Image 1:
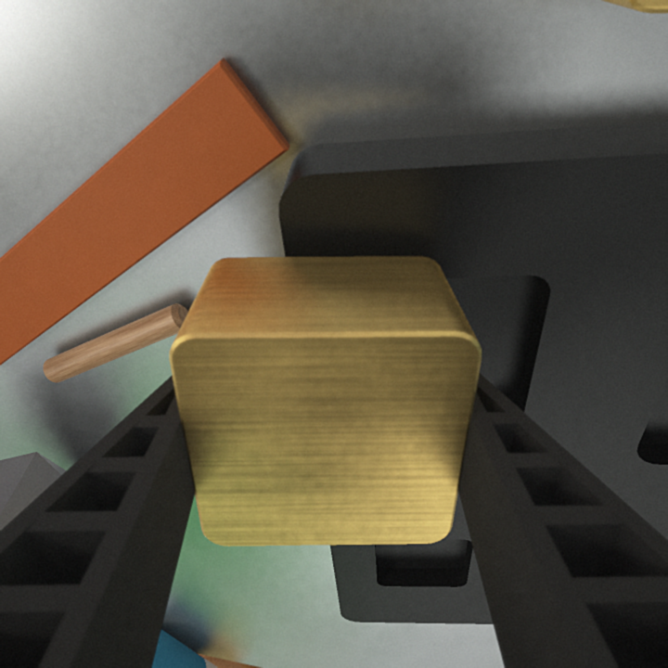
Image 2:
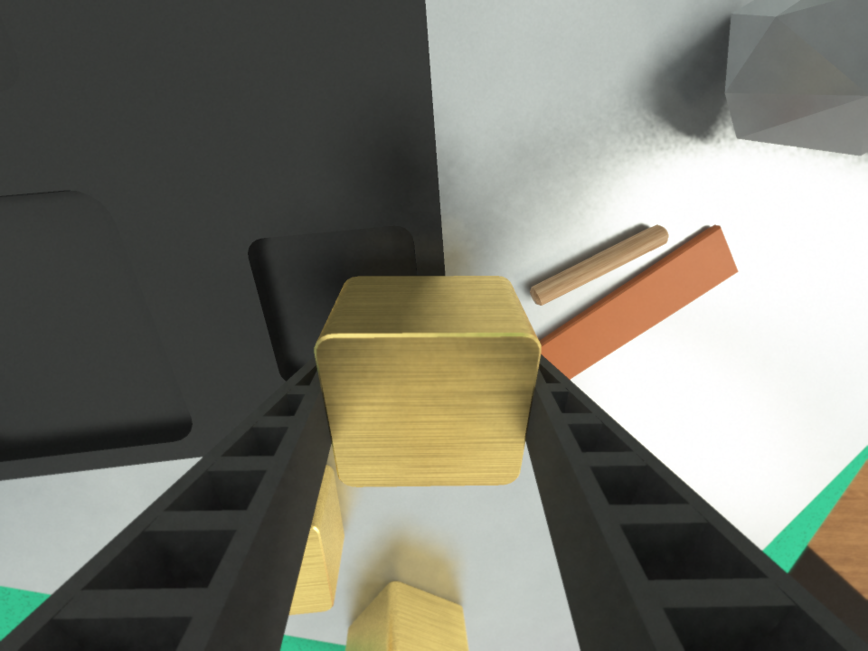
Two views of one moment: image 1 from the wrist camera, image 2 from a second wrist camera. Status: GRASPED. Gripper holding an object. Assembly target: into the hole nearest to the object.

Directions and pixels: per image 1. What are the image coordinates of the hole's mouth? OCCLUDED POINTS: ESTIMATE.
(434, 362)
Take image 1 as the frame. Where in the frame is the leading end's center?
(326, 356)
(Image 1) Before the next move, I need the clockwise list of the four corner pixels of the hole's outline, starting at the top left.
(328, 283), (554, 274), (521, 427), (342, 430)
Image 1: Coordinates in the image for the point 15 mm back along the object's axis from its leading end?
(326, 401)
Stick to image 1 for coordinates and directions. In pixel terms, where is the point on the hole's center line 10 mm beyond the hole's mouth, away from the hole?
(439, 394)
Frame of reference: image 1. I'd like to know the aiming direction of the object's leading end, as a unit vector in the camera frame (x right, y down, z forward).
[-0.02, -0.50, 0.87]
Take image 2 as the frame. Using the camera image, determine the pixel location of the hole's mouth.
(343, 310)
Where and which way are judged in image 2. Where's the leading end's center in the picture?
(428, 347)
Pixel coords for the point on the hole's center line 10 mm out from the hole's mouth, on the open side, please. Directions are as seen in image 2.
(337, 323)
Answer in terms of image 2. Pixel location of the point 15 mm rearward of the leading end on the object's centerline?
(428, 381)
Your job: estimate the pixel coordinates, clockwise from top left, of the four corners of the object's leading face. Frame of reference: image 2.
(343, 277), (511, 276), (497, 404), (359, 406)
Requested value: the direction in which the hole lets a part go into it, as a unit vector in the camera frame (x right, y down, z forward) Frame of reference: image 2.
[-0.08, -0.37, 0.93]
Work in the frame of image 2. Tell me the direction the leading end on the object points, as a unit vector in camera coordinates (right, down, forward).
[-0.02, -0.50, 0.87]
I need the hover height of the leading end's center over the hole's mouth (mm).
8.9
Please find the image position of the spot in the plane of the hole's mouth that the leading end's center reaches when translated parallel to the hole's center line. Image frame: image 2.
(426, 335)
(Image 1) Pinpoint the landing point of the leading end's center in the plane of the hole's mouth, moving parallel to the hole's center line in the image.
(328, 329)
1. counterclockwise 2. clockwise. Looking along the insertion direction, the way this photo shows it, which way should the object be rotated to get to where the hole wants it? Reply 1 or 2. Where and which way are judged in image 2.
1
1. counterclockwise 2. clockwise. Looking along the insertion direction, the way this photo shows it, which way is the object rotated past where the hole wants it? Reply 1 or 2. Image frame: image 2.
2
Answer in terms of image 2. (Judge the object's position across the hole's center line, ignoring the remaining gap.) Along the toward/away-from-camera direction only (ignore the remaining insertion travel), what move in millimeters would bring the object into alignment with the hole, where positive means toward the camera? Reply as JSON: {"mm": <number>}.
{"mm": 4.9}
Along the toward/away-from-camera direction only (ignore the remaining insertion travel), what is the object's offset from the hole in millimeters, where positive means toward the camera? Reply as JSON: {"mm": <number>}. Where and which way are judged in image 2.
{"mm": -4.9}
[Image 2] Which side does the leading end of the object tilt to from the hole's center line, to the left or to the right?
right
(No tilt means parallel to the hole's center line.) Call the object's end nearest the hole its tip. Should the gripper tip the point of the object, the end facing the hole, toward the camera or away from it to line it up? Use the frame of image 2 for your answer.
Away from it
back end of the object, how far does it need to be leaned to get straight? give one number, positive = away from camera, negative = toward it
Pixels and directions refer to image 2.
-9°
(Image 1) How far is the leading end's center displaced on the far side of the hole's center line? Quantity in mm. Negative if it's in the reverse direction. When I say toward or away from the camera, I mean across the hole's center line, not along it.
-10.8
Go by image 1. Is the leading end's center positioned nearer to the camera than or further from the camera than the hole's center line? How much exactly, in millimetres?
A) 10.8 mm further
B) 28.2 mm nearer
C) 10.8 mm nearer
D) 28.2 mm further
C
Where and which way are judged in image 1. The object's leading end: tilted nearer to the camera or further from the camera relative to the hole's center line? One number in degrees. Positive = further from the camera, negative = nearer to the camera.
8
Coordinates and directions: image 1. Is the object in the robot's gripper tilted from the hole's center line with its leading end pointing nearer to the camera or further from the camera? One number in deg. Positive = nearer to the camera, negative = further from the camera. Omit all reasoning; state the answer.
-8
